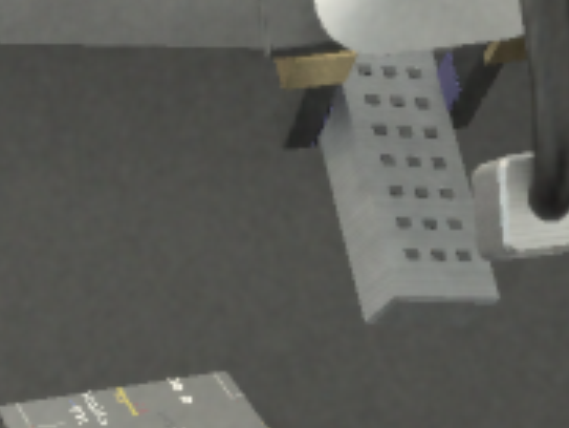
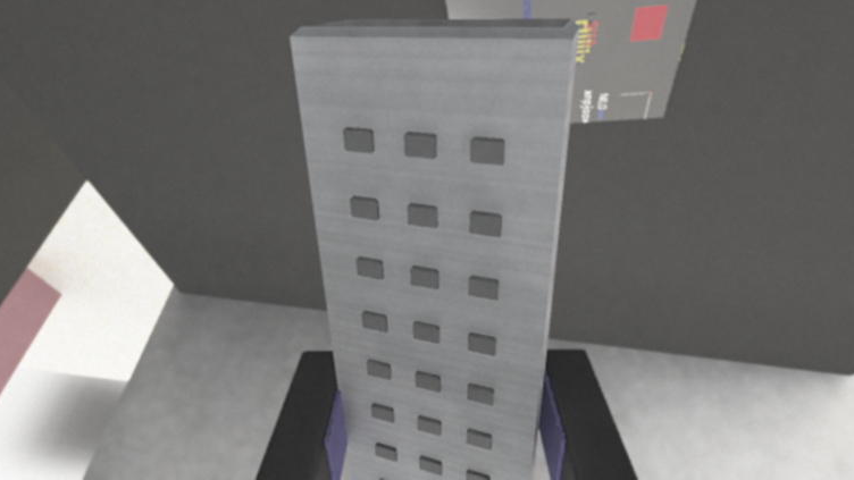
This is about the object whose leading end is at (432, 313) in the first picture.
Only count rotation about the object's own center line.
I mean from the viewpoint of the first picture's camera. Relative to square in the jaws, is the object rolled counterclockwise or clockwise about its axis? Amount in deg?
Clockwise, 17.8 deg
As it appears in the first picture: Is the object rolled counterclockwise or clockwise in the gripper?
Clockwise
